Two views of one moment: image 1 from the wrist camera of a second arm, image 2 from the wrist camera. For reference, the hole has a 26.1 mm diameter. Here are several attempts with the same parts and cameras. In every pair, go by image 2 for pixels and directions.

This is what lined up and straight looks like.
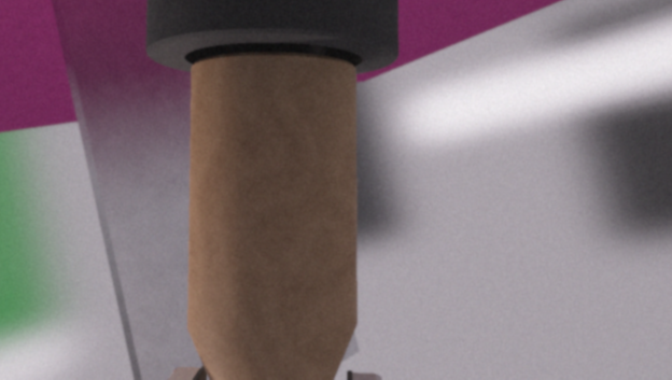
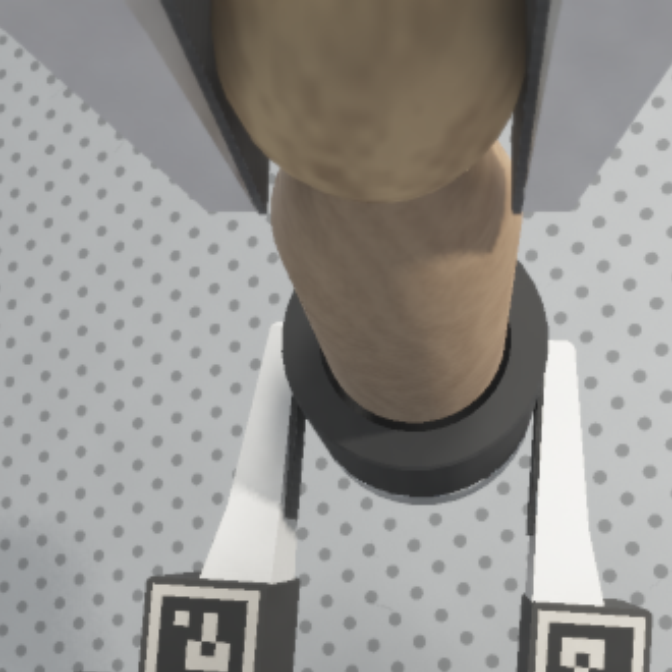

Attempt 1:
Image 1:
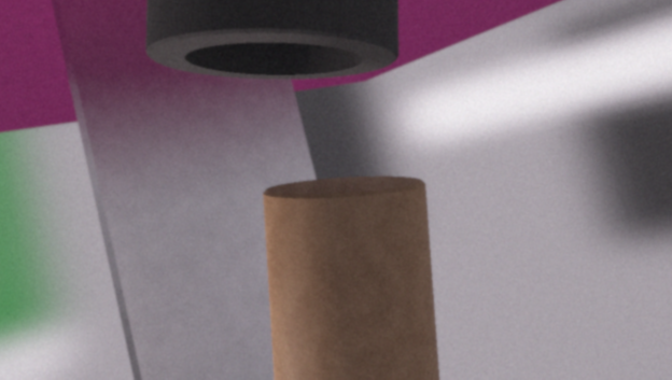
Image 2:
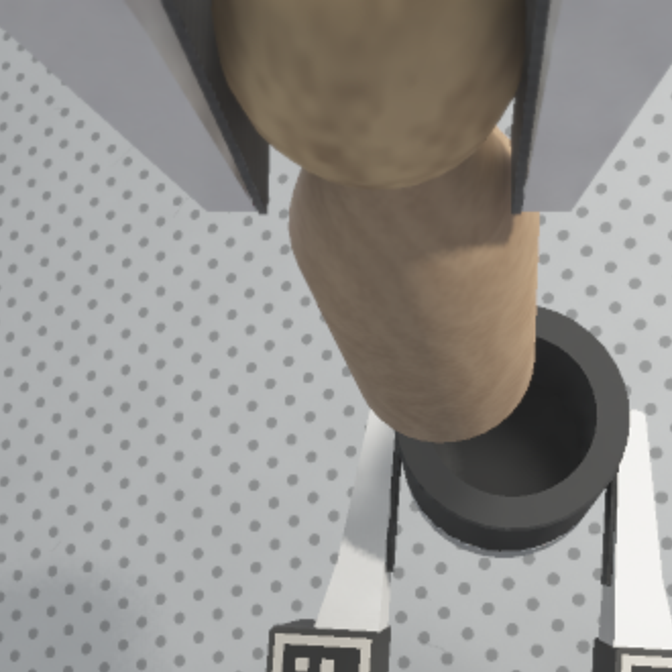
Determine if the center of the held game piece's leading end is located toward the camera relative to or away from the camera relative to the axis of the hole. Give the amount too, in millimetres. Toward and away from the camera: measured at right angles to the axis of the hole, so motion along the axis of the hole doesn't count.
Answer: Away, 1.7 mm
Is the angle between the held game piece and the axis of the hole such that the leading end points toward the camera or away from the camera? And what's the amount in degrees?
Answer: Toward, 1.6 degrees
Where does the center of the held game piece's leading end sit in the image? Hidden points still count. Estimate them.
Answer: (443, 357)
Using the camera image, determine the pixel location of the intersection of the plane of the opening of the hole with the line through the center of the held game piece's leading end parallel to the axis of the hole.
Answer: (445, 398)
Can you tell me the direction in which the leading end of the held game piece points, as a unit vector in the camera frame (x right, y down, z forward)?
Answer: [0.05, 0.24, 0.97]

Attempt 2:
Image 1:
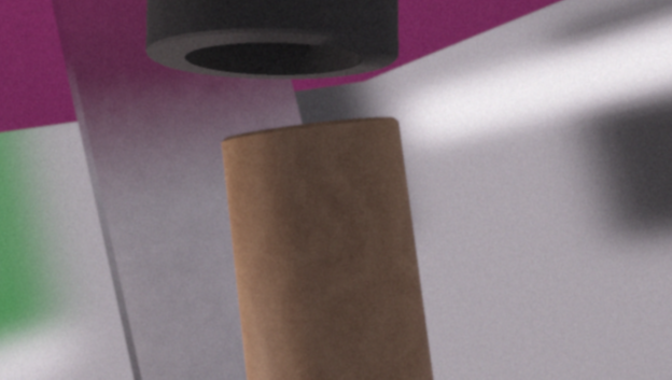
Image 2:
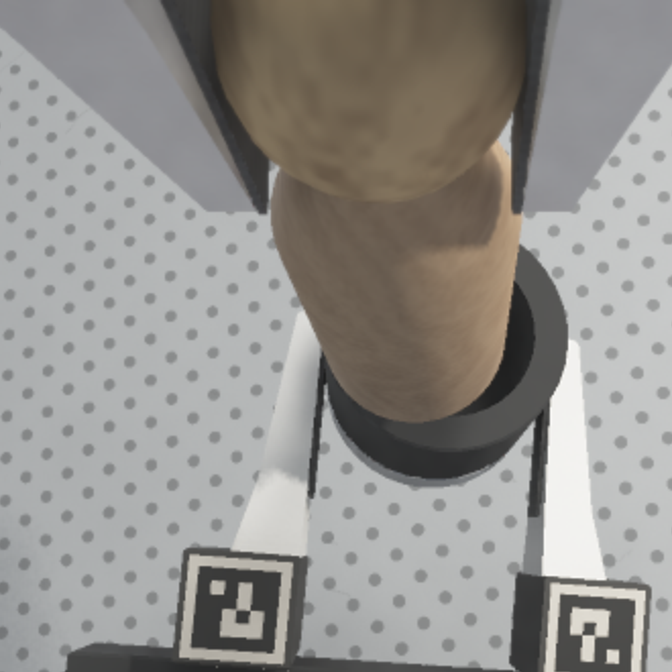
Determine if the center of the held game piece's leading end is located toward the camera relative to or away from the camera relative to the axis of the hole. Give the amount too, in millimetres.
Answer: Toward, 5.9 mm
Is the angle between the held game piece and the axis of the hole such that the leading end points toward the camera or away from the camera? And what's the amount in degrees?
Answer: Away, 1.9 degrees
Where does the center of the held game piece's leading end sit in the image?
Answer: (415, 335)
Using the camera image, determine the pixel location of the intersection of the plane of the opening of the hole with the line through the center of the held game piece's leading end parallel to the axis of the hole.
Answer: (409, 359)
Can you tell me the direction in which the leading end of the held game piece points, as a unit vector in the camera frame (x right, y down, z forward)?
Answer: [-0.01, 0.17, 0.98]

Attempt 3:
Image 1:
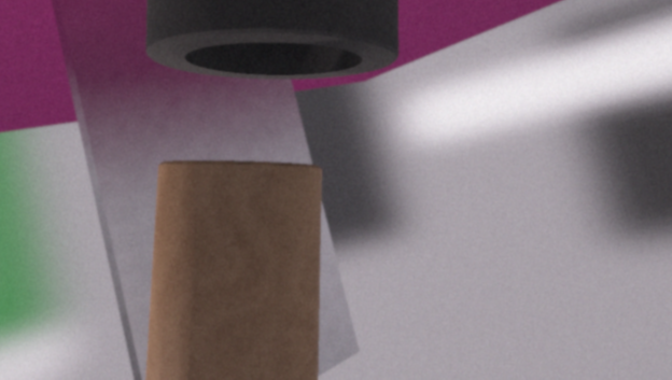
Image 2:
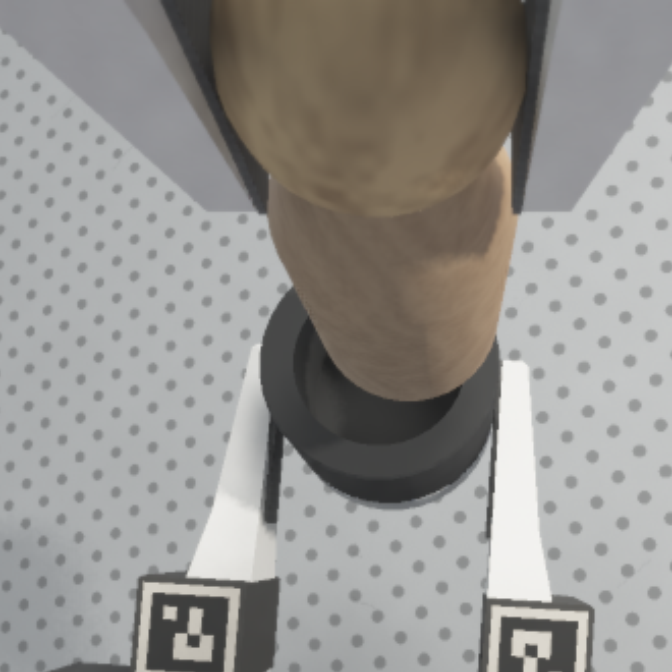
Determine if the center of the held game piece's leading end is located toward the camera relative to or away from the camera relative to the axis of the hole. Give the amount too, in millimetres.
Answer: Away, 0.6 mm
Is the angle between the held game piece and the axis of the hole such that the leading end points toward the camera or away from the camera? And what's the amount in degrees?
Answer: Away, 4.0 degrees
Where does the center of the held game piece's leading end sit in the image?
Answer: (408, 313)
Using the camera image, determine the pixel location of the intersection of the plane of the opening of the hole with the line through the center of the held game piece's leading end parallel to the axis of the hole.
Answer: (414, 349)
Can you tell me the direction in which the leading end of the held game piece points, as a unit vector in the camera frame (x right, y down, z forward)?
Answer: [-0.03, 0.10, 0.99]

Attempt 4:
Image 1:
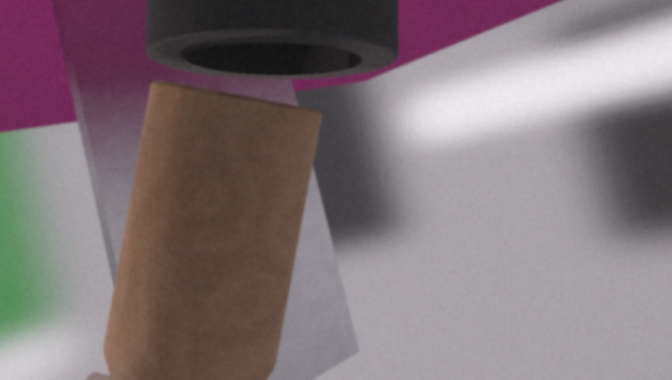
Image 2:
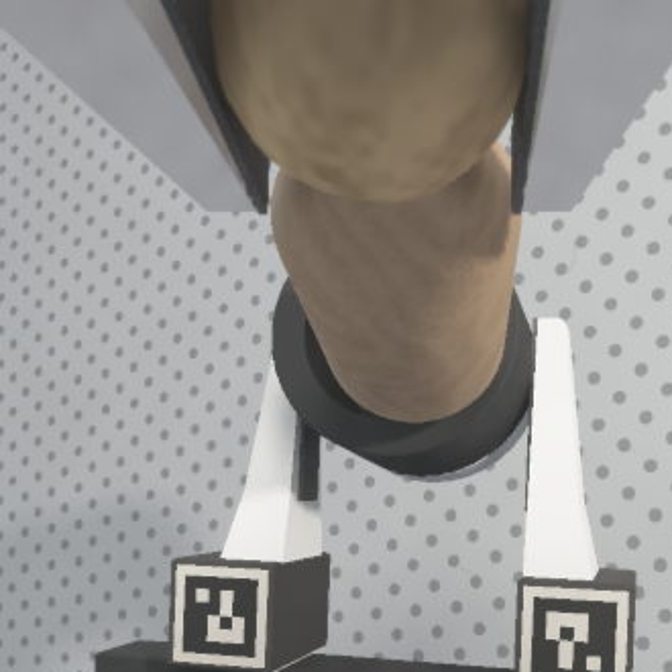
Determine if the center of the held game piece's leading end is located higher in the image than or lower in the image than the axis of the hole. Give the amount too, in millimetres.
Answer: Lower, 2.8 mm
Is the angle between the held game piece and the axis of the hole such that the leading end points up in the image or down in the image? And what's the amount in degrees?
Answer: Down, 3.1 degrees
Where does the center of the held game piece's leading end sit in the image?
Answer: (415, 335)
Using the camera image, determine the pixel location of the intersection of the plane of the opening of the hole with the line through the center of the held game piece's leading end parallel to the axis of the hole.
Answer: (424, 346)
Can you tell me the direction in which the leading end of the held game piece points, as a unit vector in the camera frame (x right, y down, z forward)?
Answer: [-0.01, 0.17, 0.98]

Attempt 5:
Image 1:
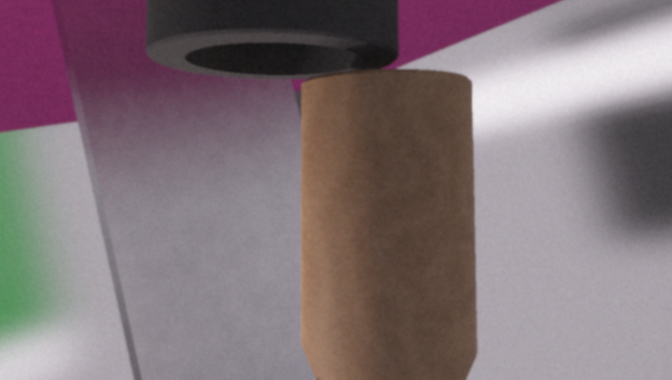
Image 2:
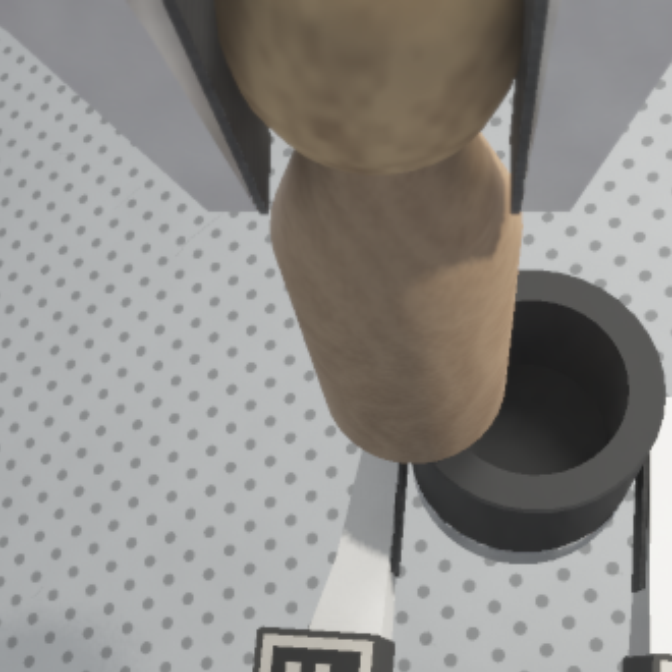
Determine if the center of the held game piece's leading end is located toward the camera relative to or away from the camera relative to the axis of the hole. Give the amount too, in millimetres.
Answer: Toward, 1.3 mm
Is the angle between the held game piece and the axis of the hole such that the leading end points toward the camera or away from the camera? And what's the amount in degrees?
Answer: Toward, 0.2 degrees
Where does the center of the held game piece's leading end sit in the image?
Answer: (414, 379)
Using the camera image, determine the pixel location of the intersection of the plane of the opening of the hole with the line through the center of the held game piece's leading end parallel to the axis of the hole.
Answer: (415, 389)
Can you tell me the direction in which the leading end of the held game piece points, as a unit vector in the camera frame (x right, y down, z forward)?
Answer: [-0.01, 0.31, 0.95]
